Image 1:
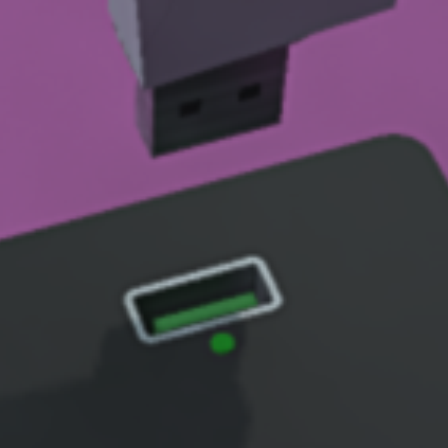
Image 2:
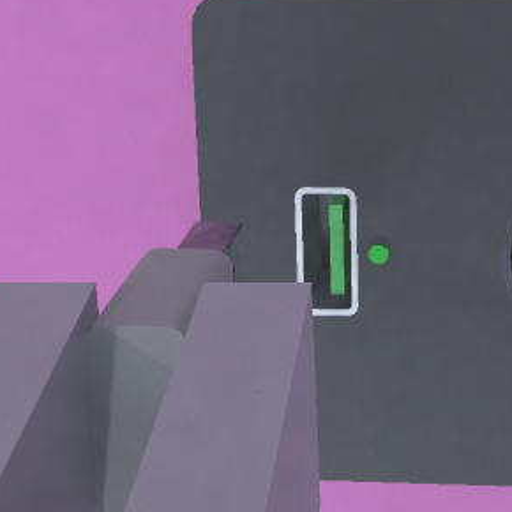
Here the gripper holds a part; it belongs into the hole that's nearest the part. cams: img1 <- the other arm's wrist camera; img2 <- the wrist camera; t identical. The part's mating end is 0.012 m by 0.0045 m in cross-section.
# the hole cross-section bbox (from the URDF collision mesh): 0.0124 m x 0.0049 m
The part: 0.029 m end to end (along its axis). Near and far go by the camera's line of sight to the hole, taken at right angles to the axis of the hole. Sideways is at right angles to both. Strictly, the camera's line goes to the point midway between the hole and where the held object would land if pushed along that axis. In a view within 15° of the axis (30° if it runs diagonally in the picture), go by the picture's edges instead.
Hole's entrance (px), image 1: (202, 299)
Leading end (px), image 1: (207, 124)
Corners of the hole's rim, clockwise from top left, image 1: (129, 296), (256, 261), (276, 302), (147, 338)
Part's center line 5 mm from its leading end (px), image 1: (210, 86)
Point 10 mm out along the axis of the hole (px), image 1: (207, 235)
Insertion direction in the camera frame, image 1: [0.10, 0.54, 0.83]
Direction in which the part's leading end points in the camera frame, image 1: [0.10, 0.54, 0.83]
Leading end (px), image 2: (221, 283)
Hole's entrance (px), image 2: (326, 252)
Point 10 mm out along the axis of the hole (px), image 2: (311, 287)
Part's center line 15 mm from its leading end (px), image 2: (183, 348)
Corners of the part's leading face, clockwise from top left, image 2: (194, 220), (243, 221), (248, 345), (200, 343)
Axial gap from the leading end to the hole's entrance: 16 mm
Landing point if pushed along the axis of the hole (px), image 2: (254, 227)
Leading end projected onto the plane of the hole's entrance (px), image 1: (200, 232)
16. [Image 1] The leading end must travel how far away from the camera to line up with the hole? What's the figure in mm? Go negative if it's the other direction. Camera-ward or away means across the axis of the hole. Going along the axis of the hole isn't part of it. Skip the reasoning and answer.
-8
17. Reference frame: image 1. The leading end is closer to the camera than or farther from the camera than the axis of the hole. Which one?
Farther
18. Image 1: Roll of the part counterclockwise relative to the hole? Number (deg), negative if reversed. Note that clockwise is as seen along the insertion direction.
0
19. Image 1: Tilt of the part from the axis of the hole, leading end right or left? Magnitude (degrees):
0°
